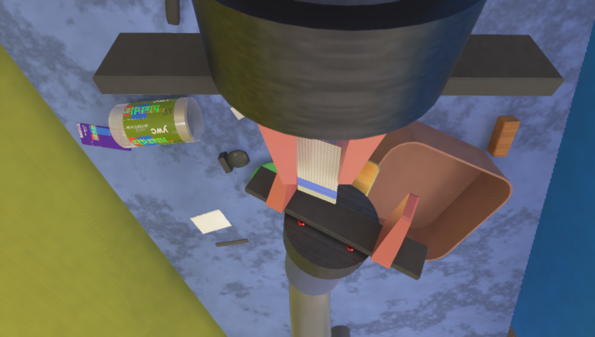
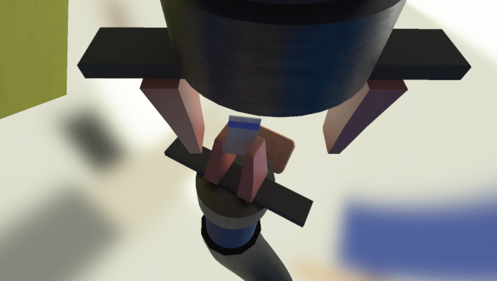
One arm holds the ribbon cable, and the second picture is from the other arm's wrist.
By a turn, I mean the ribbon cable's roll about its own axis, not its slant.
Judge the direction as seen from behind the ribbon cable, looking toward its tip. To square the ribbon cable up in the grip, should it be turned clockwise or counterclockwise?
counterclockwise
